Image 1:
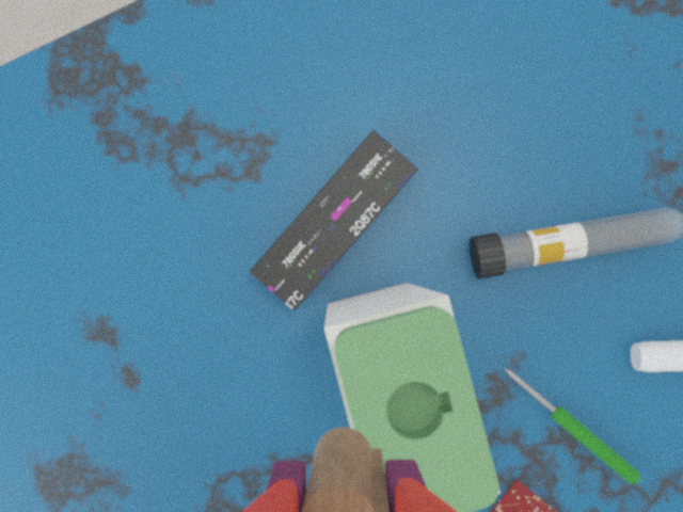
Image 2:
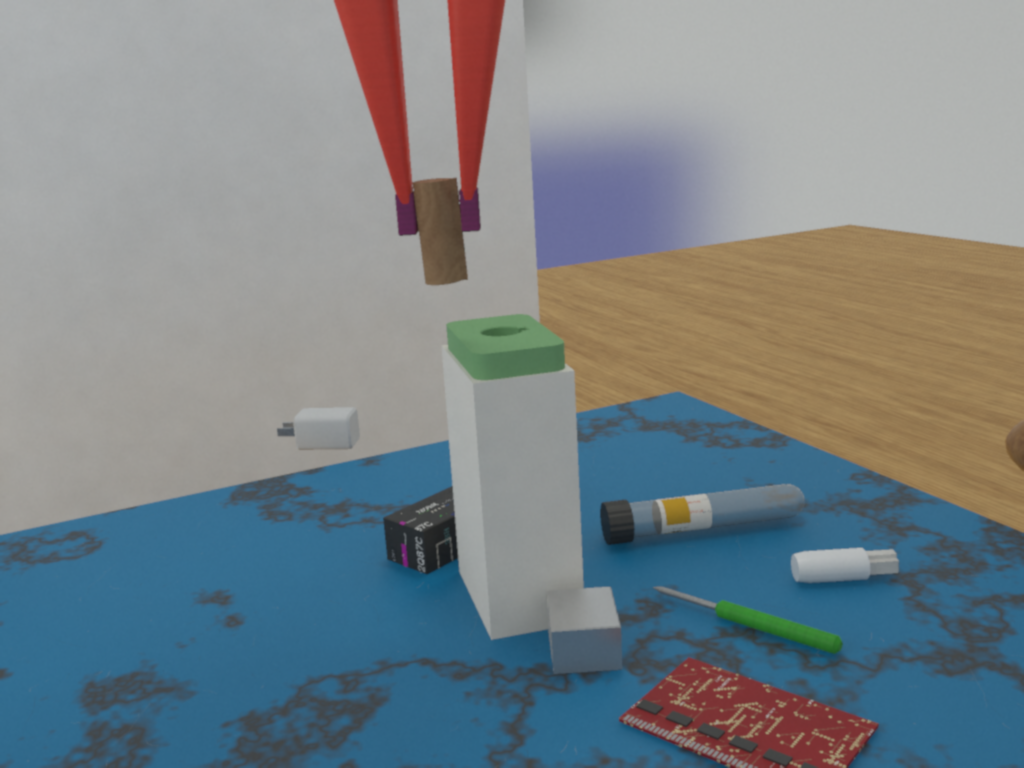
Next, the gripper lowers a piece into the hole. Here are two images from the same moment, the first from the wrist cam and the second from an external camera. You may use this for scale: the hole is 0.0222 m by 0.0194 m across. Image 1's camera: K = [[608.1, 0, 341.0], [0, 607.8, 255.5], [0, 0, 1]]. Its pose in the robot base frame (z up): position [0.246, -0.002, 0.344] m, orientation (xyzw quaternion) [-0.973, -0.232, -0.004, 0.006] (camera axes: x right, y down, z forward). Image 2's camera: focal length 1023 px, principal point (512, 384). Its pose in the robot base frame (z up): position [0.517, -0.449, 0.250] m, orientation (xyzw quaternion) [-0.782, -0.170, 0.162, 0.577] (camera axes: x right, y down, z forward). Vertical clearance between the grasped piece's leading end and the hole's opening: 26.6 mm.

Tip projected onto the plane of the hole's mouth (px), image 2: (448, 337)
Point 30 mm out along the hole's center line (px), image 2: (497, 268)
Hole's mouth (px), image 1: (415, 410)

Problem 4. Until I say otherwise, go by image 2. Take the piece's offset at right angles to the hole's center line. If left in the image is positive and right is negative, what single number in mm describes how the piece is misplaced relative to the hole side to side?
+25.2 mm

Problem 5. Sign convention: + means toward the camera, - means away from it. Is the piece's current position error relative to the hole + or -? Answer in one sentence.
The error is +.

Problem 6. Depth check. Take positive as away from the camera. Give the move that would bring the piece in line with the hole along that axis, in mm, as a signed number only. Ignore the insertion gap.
+5.3
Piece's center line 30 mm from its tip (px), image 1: (340, 496)
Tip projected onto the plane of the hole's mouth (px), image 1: (342, 430)
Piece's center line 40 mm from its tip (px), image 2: (433, 193)
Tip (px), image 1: (343, 455)

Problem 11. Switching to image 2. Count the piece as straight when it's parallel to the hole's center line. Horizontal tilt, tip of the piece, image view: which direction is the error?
Right

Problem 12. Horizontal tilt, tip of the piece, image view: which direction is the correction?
Left
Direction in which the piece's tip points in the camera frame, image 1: [0.03, 0.00, 1.00]
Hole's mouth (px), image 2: (501, 331)

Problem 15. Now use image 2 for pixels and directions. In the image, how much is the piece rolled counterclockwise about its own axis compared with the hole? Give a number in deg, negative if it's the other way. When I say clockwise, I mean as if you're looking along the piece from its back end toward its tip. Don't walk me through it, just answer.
-14
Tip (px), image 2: (443, 281)
